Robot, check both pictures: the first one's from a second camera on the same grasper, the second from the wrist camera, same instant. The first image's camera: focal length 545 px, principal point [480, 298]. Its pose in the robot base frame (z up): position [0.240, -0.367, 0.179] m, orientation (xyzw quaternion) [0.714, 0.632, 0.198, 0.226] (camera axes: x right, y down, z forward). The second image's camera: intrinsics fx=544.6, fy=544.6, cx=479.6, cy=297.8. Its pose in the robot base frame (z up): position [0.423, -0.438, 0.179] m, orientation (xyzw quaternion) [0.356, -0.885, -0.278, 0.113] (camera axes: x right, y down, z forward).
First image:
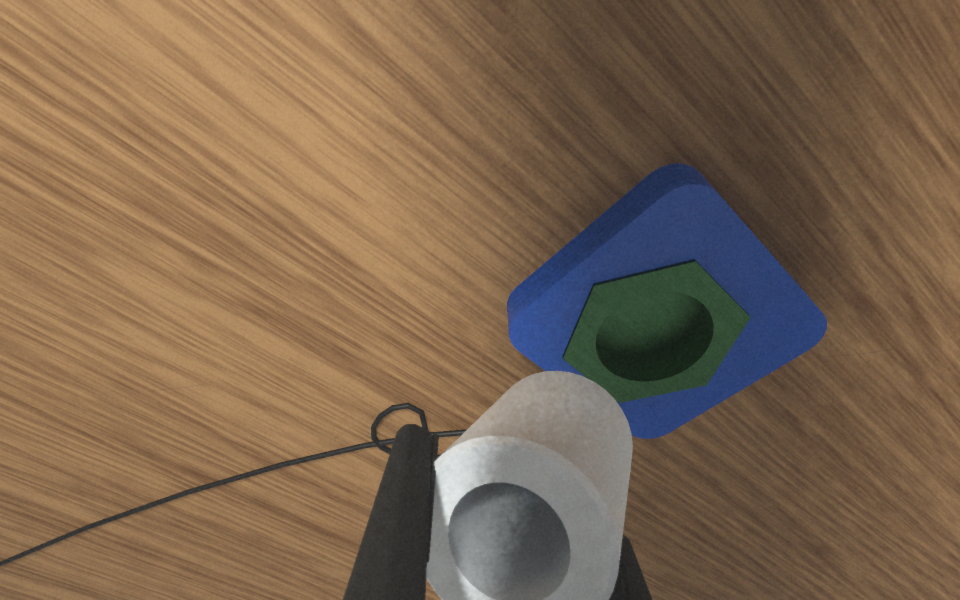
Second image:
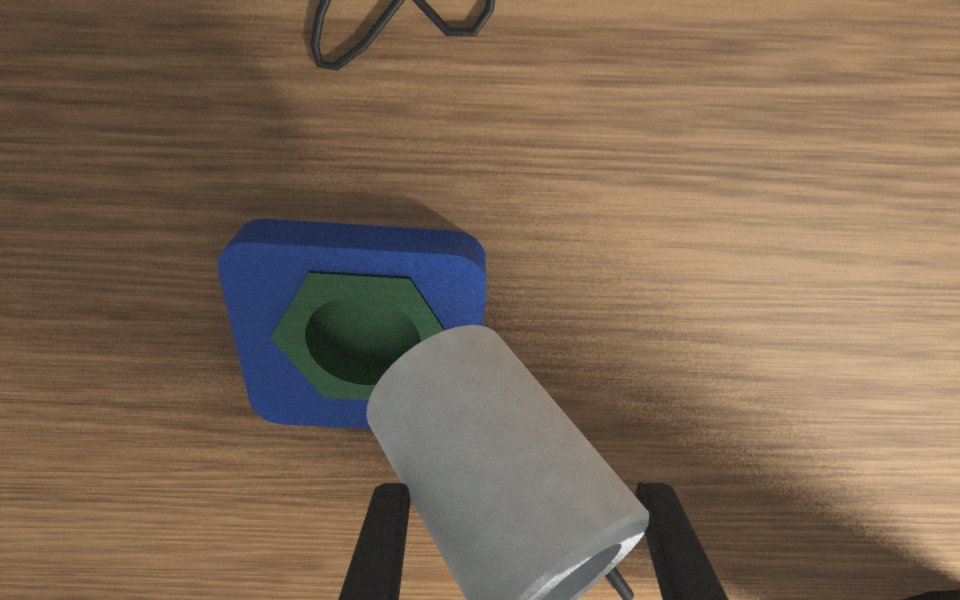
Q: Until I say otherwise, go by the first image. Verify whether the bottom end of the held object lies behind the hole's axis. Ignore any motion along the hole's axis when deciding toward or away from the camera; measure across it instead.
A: no

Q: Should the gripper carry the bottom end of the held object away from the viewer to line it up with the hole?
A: yes

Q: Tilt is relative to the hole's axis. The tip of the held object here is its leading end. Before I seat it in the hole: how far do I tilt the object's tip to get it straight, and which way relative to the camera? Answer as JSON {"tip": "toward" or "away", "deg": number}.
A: {"tip": "toward", "deg": 33}

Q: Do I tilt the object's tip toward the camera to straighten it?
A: Yes.

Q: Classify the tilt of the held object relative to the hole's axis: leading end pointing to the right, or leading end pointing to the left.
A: right

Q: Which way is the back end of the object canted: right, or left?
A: It's canted left.
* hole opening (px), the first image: [654, 338]
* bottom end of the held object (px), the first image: [558, 440]
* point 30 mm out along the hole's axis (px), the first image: [679, 401]
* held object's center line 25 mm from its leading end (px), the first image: [540, 476]
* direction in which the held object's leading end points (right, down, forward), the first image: [0.31, -0.09, 0.95]
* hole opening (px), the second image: [363, 343]
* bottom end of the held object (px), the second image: [438, 384]
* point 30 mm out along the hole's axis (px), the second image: [346, 405]
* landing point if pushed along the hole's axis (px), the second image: [447, 286]
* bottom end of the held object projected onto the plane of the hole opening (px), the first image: [543, 337]
